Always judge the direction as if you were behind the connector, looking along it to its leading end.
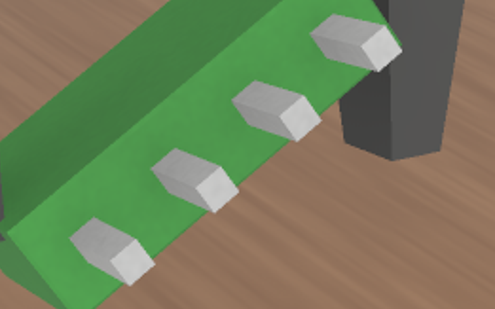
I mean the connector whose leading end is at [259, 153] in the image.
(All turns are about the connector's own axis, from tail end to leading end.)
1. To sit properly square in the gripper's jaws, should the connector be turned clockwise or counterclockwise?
counterclockwise
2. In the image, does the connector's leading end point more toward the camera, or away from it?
toward
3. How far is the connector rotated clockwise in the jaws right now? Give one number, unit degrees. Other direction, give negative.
30
